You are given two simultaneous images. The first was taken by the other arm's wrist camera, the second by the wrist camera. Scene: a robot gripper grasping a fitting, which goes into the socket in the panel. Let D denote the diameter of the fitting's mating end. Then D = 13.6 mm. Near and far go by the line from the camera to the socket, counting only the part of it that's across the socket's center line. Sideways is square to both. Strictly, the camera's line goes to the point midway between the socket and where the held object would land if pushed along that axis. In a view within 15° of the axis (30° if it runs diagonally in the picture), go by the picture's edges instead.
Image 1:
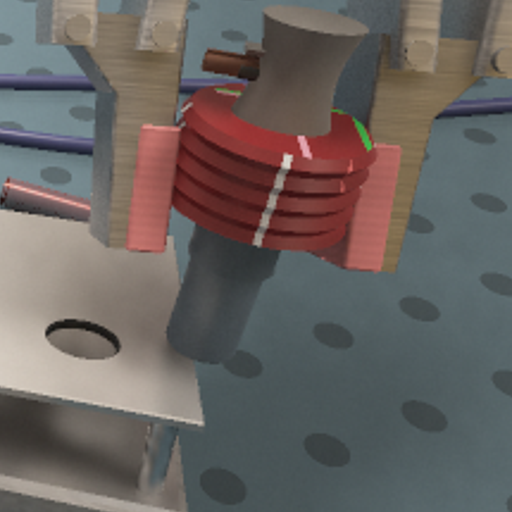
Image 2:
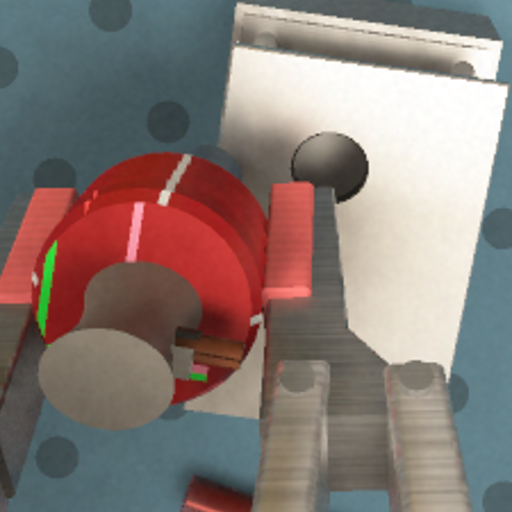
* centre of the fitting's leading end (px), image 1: [199, 343]
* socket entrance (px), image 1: [82, 338]
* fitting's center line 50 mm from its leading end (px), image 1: [280, 118]
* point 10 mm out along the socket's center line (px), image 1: [91, 295]
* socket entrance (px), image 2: [329, 168]
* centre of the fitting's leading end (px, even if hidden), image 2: [207, 178]
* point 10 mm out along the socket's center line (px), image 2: [329, 192]
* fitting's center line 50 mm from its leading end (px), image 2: [143, 306]
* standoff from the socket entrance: 0.8 mm
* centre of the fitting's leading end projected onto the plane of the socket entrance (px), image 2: [207, 176]
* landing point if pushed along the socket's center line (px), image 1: [198, 346]
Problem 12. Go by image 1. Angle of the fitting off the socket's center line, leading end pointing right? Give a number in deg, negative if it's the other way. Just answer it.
-3.6
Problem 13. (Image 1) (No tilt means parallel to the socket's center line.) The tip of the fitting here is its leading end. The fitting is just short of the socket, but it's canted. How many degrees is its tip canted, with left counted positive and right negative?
+3.6°
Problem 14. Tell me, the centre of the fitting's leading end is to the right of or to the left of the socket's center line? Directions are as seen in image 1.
right
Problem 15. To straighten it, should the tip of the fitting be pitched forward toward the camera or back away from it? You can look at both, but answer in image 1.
The tip should be pitched forward toward the camera.
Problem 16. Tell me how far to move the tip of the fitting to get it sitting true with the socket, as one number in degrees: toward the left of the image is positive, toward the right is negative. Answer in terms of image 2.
3.1°
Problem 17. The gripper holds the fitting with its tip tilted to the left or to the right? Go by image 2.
The tip is tilted to the right.
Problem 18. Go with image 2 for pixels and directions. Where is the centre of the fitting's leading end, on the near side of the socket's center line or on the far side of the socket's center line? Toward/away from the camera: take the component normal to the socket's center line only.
far side
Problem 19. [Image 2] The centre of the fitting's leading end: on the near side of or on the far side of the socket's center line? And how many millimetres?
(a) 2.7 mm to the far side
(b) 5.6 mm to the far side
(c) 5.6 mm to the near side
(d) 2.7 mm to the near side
b
